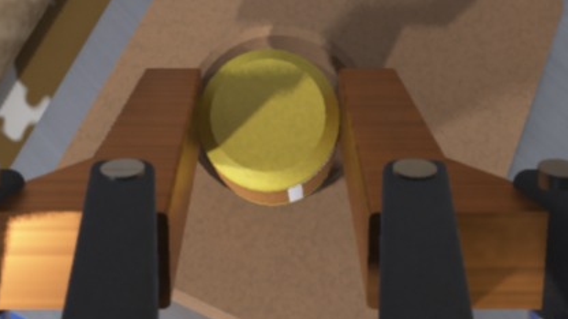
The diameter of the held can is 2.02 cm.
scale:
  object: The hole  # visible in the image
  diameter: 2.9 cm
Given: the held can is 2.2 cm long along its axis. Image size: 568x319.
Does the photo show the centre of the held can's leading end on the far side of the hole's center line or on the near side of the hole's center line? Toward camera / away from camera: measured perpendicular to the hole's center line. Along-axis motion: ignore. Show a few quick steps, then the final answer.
Leading end at (274, 143), hole at (277, 109)
Gap along the axis ≈ 2.9 mm
Pushed straight in, it lands at (274, 149)
Its miss has a component of 39.7 px to the near side
Scale that way ≈ 5.7 px/mm
Offset = 39.7 / 5.7 = 7.0 mm
Answer: near side
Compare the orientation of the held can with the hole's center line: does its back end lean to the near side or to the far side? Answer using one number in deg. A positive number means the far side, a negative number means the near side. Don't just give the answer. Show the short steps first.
If it were straight, the held can would be seen about 20° from end-on
It's seen about 11° from end-on
Its back end leans 20 - 11 = 9° to the near side, so its leading end points to the far side
Answer: -9
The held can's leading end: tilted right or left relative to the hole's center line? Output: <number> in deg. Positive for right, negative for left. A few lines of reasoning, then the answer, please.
Leading end at (274, 143)
20 mm back along its center line: (268, 117)
If it were straight, that would be at (271, 95)
The difference has a component of 4.1 px left
At about 7.0 px/mm, that's 4.1 / 7.0 = 0.6 mm
Its back end leans asin(0.6 / 20) = 2° that way, so its leading end points right
Answer: 2
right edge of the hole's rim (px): (363, 104)
